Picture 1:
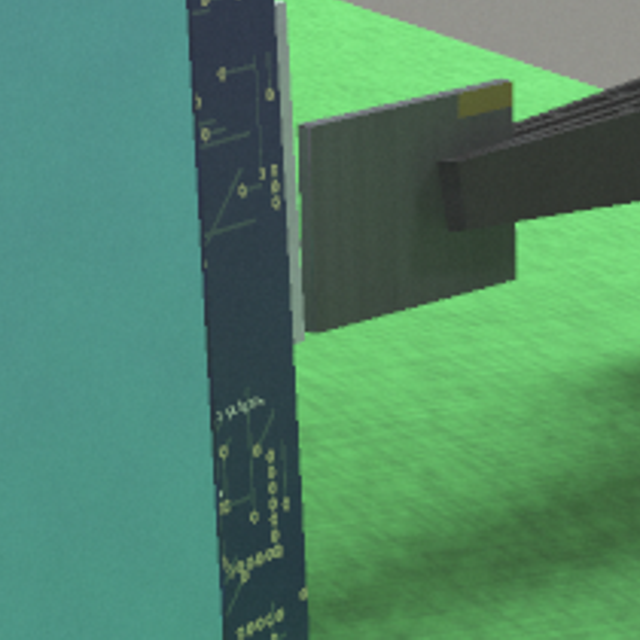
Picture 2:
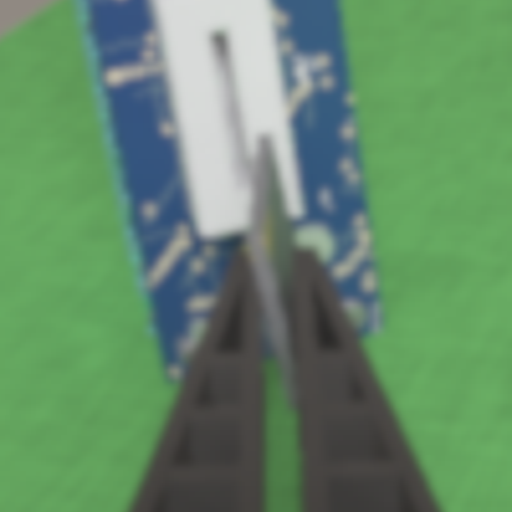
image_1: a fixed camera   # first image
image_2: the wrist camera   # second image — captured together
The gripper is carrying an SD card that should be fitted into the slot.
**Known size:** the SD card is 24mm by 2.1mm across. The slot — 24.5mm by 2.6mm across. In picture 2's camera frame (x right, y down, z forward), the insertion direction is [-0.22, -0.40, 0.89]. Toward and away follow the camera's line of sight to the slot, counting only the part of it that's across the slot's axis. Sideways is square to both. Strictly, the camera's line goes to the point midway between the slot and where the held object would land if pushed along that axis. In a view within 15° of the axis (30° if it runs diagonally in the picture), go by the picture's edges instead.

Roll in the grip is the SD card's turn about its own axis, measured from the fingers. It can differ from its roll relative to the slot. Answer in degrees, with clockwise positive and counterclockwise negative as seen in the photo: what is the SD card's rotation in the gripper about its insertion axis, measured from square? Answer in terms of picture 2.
-11°
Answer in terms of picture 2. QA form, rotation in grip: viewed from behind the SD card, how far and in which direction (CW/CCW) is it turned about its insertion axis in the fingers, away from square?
11° CCW
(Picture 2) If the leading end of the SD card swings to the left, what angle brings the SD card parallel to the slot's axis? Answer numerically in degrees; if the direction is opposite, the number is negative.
+12
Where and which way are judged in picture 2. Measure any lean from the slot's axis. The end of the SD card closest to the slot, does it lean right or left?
It leans right.
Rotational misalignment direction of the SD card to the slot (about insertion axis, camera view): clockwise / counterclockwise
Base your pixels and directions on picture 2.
counterclockwise
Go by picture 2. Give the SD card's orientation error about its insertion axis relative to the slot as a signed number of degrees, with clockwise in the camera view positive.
-4°
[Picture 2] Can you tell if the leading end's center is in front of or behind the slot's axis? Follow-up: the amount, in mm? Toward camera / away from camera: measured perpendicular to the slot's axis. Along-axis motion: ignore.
10 mm behind
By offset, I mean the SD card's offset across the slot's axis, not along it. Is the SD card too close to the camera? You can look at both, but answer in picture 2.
No.
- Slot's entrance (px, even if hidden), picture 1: [241, 167]
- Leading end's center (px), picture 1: [305, 229]
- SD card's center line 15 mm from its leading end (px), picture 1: [403, 205]
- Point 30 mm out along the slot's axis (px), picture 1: [396, 122]
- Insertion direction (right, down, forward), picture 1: [-0.55, 0.12, -0.83]
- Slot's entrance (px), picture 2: [232, 112]
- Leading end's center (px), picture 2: [283, 211]
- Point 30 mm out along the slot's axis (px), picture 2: [275, 195]
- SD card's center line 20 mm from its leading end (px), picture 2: [279, 279]
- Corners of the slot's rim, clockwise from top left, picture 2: [209, 33], [227, 29], [254, 187], [237, 191]
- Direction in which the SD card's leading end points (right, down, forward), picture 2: [0.01, -0.43, 0.90]
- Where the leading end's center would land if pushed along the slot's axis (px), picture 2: [261, 170]
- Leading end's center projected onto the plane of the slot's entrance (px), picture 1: [226, 255]
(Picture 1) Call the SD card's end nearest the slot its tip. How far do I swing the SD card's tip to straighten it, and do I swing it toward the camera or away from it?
13°, toward the camera
